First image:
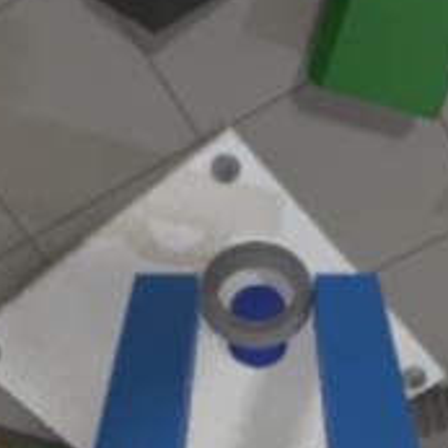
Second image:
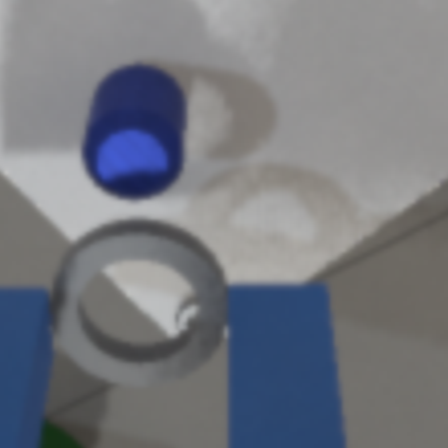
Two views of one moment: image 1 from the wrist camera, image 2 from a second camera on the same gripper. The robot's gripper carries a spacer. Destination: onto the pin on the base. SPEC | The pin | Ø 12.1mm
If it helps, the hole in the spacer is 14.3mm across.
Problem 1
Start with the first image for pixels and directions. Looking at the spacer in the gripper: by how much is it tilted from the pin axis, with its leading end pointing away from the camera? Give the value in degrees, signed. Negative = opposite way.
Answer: 0
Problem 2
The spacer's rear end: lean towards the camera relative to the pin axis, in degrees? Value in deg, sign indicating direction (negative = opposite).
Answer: 0
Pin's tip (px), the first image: (258, 350)
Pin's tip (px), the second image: (132, 162)
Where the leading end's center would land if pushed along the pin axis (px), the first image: (256, 281)
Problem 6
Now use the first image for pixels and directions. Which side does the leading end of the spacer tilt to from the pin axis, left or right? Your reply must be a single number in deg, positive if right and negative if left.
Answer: 0
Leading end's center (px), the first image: (256, 289)
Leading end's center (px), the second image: (140, 294)
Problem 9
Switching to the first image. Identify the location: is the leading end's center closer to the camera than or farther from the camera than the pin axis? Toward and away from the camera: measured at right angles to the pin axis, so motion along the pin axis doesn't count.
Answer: Closer
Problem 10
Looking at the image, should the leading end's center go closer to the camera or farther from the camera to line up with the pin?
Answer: Farther
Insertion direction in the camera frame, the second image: [0.01, -0.54, 0.84]
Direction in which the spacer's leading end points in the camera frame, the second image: [0.01, -0.54, 0.84]
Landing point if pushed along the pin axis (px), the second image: (141, 281)
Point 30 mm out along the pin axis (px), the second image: (114, 297)
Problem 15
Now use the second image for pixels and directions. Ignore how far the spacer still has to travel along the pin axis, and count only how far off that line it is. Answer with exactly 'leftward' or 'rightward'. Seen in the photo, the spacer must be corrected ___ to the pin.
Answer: leftward
